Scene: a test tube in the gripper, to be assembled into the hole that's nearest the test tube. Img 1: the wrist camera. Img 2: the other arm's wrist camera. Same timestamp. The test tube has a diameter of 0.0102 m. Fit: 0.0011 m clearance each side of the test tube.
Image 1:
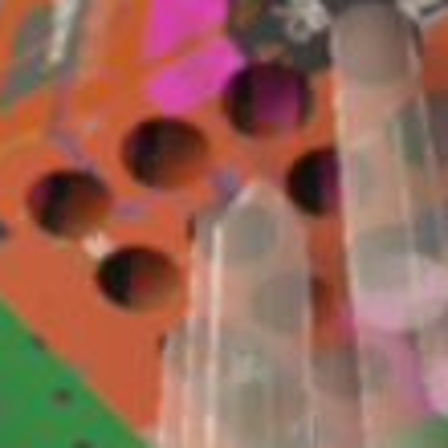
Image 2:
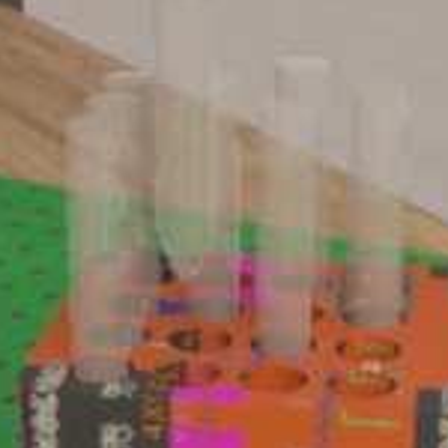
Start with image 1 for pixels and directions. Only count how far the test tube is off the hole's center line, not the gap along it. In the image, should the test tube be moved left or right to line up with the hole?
Right

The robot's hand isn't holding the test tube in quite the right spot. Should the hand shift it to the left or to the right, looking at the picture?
It should shift it to the right.
